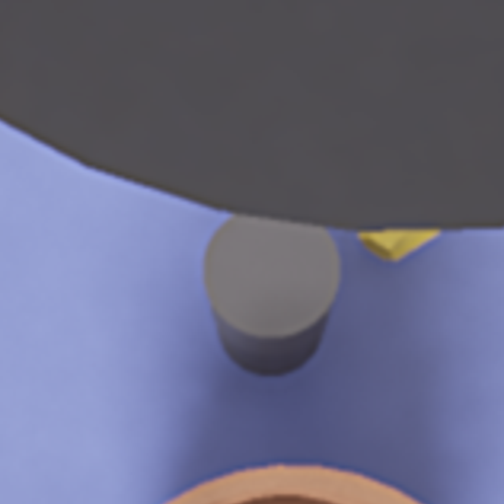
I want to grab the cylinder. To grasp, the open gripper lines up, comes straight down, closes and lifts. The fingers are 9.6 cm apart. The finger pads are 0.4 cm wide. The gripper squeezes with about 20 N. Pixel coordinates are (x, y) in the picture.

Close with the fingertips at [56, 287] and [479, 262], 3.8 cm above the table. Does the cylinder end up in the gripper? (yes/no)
yes
